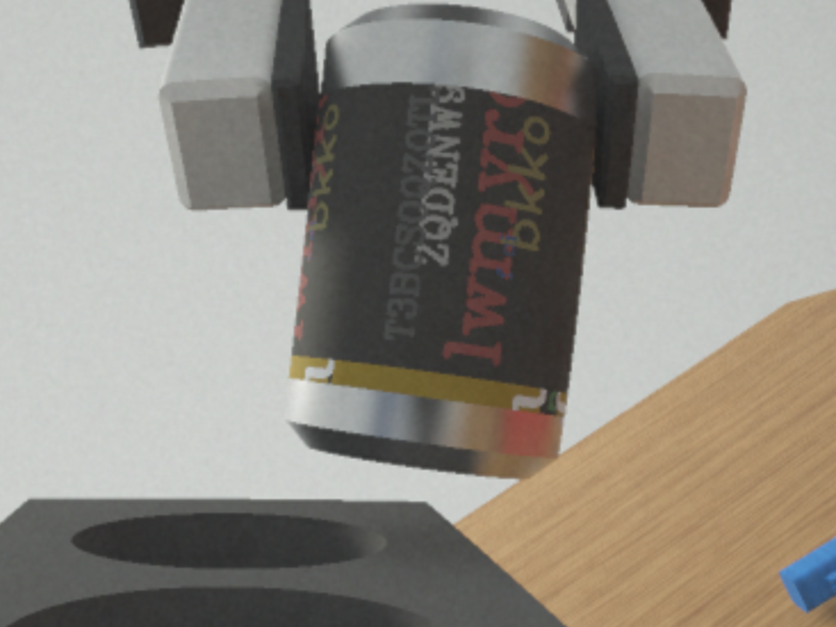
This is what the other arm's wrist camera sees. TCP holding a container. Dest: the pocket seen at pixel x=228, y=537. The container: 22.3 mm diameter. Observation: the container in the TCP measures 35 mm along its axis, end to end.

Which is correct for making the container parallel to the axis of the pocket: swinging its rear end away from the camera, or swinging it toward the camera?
Toward
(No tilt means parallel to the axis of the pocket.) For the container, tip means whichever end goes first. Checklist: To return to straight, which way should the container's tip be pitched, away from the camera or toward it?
The tip should be pitched 2° away from the camera.
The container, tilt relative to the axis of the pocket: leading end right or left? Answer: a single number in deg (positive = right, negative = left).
-6
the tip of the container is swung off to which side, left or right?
left
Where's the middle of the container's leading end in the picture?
[418, 460]
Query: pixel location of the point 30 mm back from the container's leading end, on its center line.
[459, 96]
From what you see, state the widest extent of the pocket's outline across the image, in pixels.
315 px
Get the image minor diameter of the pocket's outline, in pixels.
56 px
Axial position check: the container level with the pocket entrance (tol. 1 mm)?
No
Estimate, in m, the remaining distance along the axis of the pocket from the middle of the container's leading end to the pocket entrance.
0.0069 m
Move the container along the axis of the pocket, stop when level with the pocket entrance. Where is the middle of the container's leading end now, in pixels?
[415, 545]
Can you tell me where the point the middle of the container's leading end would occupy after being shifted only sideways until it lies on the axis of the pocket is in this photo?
[229, 454]
